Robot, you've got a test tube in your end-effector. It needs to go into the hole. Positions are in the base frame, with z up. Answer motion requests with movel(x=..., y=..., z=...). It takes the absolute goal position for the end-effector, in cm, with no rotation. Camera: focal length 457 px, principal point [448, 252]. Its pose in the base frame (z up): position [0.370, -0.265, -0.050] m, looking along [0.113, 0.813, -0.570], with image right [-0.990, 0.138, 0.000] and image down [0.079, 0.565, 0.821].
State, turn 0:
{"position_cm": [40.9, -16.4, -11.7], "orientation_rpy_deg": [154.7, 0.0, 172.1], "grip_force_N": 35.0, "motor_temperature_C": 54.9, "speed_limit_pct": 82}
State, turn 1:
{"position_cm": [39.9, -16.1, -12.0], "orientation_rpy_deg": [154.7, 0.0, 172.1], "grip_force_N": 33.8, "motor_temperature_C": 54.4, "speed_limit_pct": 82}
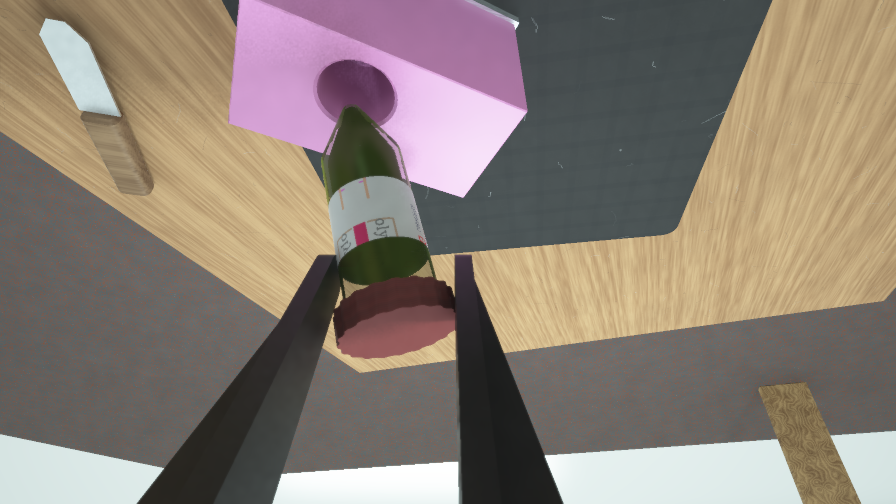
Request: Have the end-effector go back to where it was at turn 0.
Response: movel(x=40.9, y=-16.4, z=-11.7)
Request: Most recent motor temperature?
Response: 54.4 C
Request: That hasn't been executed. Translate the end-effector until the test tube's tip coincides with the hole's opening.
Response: movel(x=39.6, y=-16.6, z=-12.1)
